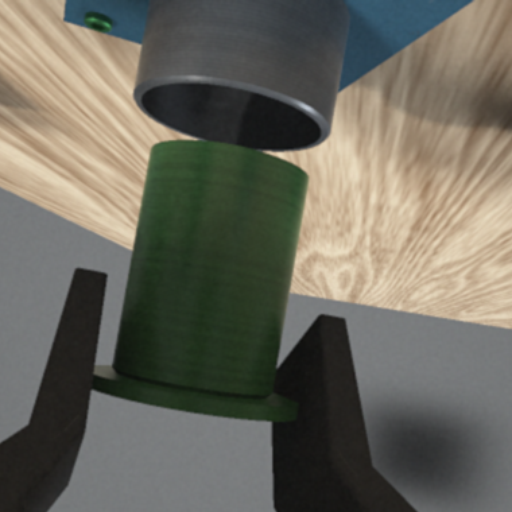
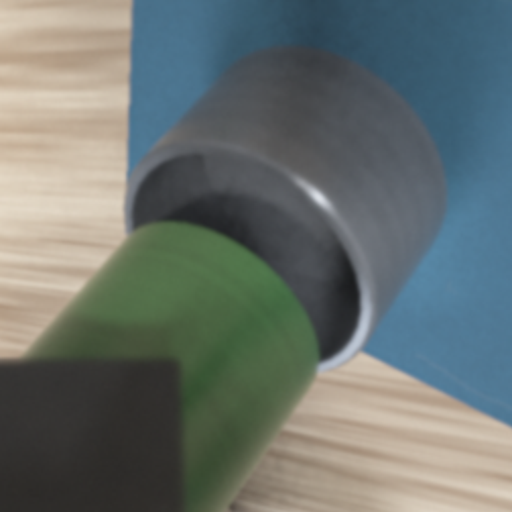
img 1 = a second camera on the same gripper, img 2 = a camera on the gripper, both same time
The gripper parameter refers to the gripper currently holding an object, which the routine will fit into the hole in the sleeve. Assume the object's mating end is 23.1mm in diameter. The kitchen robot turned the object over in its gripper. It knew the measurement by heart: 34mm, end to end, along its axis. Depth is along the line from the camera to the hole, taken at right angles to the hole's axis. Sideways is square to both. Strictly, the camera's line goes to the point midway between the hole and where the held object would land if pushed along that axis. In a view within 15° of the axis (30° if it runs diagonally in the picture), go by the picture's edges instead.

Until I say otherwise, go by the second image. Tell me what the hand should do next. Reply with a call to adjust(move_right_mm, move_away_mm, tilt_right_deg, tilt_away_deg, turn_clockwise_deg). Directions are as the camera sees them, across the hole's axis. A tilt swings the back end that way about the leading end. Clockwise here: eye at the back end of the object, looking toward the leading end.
adjust(-1.0, -0.5, 0, 0, 0)
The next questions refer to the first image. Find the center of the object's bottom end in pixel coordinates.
(230, 166)
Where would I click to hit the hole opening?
(231, 120)
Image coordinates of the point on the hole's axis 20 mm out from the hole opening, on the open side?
(207, 256)
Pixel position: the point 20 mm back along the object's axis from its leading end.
(206, 303)
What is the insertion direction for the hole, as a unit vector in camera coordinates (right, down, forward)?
[0.17, -0.98, 0.02]
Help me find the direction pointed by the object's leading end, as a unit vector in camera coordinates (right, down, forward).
[0.17, -0.98, 0.02]
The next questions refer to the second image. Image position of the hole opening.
(241, 268)
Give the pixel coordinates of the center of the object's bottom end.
(212, 320)
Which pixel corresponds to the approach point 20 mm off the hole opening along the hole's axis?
(132, 405)
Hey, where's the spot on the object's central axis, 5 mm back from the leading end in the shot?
(185, 354)
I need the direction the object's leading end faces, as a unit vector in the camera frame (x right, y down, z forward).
[0.54, -0.71, 0.45]
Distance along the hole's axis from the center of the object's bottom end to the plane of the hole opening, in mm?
6.8 mm
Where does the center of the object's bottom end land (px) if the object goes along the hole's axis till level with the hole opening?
(247, 276)
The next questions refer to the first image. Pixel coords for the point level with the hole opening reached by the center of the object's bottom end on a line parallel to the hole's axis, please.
(238, 120)
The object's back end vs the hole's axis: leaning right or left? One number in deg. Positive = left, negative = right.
0
